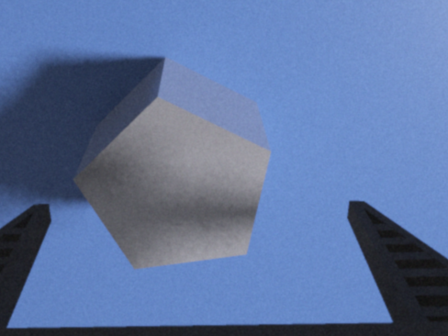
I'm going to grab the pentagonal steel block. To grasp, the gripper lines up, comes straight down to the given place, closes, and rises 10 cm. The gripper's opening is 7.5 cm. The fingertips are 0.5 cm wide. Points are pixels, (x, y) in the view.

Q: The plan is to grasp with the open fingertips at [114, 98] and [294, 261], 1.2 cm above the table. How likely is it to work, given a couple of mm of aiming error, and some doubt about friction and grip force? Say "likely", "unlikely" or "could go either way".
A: likely
